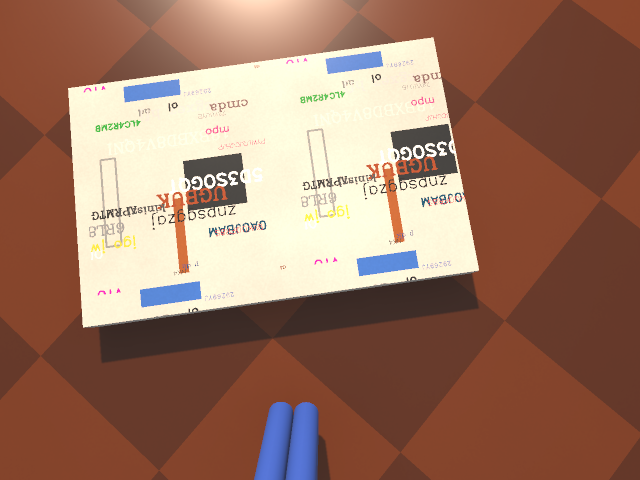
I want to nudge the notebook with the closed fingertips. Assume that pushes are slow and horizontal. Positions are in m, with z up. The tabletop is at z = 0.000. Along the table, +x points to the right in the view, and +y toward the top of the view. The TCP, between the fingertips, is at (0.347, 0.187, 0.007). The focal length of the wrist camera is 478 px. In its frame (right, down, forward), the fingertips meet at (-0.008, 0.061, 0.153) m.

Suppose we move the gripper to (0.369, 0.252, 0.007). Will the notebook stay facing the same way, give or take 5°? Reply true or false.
false
